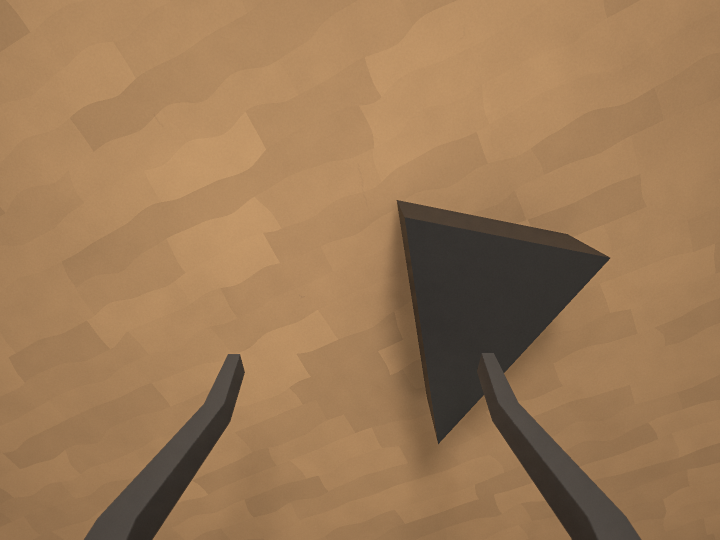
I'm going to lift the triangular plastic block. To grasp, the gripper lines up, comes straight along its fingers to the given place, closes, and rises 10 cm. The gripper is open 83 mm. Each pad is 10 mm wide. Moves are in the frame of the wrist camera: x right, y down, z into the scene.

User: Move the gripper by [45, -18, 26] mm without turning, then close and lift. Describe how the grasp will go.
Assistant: It's held firmly, and lifts cleanly.

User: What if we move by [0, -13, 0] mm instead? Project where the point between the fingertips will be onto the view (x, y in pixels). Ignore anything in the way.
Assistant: [360, 326]

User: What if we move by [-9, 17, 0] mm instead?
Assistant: [335, 411]

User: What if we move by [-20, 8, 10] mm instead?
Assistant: [307, 378]

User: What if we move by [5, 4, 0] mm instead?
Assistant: [375, 374]

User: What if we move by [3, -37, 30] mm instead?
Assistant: [368, 260]

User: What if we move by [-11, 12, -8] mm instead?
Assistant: [326, 404]

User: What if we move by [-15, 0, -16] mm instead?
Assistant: [312, 375]

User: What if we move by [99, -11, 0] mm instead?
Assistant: [643, 330]
